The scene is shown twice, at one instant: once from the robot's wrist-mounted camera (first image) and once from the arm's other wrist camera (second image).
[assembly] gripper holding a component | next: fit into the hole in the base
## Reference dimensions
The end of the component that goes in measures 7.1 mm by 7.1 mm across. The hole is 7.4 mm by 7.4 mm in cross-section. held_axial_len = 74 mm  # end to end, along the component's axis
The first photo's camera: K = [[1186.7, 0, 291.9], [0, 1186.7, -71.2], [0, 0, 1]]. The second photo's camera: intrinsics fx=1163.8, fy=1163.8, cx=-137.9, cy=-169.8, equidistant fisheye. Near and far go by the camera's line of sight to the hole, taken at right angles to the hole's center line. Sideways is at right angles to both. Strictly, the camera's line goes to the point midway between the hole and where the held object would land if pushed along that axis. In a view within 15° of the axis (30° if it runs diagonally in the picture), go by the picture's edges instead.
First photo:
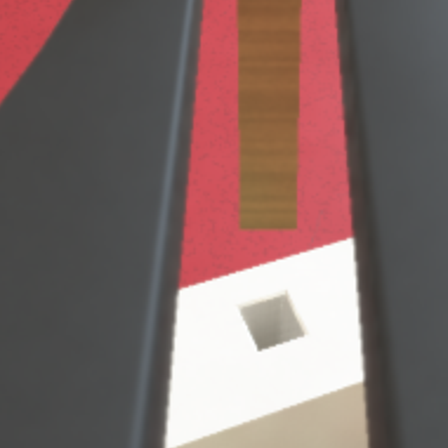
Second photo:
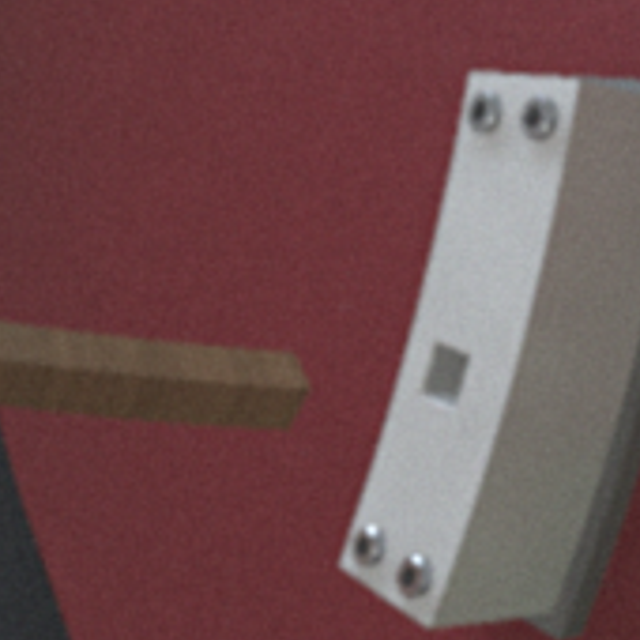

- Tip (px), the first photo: [268, 210]
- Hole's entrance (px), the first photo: [272, 320]
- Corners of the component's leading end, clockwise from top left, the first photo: [241, 191], [295, 191], [296, 230], [239, 230]
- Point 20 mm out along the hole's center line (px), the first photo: [287, 229]
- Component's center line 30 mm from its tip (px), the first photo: [269, 17]
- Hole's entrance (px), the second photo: [444, 374]
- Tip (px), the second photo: [291, 391]
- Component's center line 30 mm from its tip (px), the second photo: [66, 371]
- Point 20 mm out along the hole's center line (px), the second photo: [331, 368]
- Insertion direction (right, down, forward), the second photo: [0.95, 0.26, 0.16]
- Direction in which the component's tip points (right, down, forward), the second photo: [0.98, 0.20, 0.03]
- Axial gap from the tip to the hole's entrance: 25.3 mm
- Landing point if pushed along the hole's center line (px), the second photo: [438, 399]
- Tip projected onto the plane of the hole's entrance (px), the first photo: [250, 328]
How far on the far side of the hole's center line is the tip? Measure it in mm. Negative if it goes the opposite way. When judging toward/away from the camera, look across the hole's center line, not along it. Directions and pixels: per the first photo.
-1.9
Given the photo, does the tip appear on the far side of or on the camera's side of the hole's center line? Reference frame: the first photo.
Camera's side
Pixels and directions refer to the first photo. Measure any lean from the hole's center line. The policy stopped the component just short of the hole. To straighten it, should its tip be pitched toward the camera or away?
Its tip should be pitched away from the camera.
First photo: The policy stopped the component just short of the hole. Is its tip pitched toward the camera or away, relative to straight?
Its tip is pitched toward the camera.
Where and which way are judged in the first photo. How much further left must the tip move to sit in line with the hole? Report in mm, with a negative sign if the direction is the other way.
-2.9
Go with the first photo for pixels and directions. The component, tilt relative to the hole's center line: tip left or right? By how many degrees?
Right, 6°
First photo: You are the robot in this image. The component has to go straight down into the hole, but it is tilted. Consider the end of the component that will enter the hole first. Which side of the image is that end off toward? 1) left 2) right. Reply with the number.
2
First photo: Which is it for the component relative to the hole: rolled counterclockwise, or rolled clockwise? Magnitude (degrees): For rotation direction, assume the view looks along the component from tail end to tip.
Clockwise, 24°
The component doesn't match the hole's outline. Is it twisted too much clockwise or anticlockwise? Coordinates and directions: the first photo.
clockwise
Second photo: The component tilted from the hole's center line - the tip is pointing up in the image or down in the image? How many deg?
Up, 1°
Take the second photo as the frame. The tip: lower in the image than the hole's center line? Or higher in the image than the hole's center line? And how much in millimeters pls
Lower, 3.4 mm
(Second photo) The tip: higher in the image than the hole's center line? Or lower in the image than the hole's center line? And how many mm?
Lower, 3.4 mm
